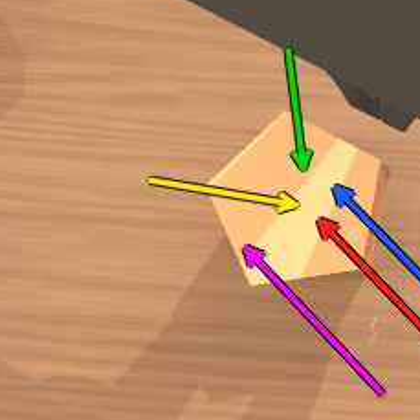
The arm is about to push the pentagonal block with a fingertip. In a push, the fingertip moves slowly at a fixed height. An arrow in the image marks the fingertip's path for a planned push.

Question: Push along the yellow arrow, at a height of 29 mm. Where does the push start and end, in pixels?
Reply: From [150, 180] to [294, 204]

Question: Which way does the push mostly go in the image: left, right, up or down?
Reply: right

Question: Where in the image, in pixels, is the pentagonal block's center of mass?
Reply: [309, 207]

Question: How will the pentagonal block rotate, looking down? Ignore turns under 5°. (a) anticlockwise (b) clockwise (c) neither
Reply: c
